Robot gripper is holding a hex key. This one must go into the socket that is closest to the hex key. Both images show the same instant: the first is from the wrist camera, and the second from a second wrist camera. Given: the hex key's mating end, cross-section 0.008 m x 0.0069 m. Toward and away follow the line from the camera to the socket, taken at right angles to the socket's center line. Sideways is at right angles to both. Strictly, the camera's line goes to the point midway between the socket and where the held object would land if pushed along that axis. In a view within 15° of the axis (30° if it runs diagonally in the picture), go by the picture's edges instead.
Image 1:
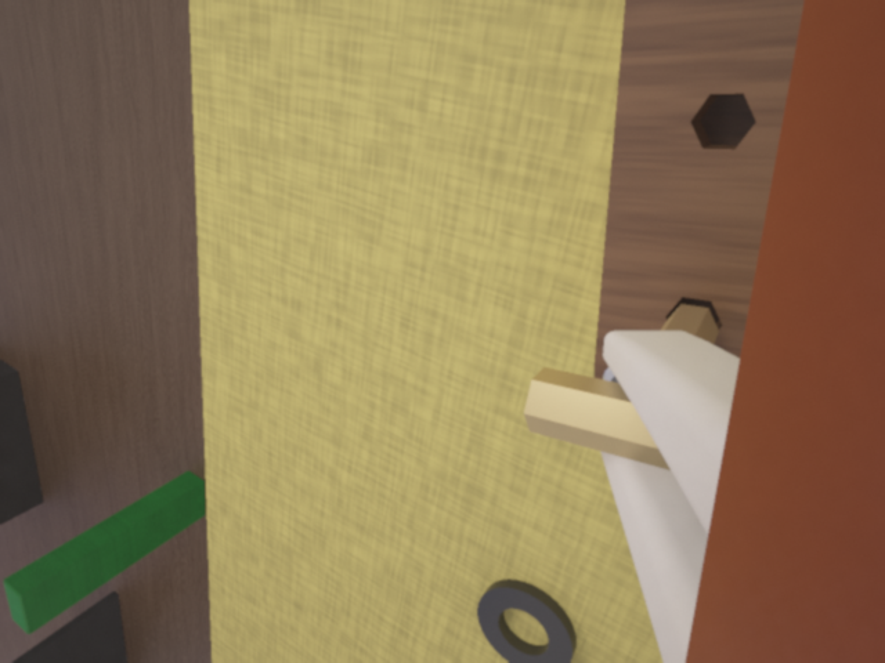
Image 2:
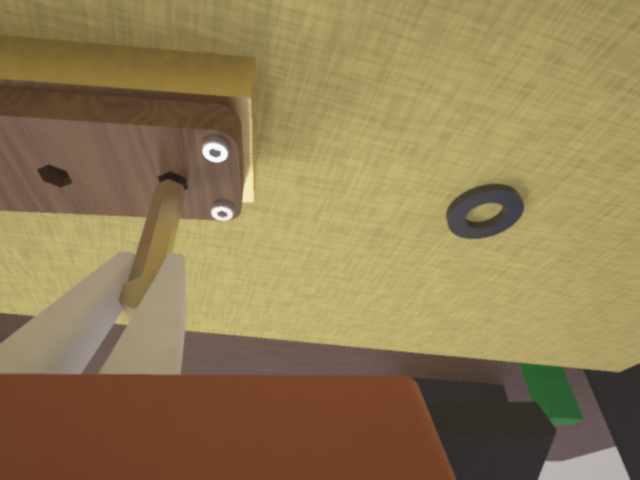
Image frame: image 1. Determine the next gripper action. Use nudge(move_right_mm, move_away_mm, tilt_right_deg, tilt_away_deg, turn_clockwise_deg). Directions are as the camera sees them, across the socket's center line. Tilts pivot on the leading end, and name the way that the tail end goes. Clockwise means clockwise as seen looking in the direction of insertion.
nudge(-0.2, 0.1, 0, 0, 0)
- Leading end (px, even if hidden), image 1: (692,325)
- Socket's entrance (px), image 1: (693,321)
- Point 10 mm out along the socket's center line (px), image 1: (682,341)
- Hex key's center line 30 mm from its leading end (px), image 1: (649,406)
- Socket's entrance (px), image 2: (173,182)
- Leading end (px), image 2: (171,188)
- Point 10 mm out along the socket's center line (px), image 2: (165,209)
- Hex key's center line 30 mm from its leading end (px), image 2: (146,282)
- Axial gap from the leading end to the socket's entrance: 2.4 mm
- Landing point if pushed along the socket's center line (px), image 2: (173,182)
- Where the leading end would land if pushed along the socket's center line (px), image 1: (694,321)
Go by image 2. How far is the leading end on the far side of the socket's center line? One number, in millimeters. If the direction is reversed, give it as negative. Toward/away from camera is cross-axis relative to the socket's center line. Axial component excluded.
-0.2
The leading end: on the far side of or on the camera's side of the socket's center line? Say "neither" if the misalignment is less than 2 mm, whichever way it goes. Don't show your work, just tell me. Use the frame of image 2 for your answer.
neither
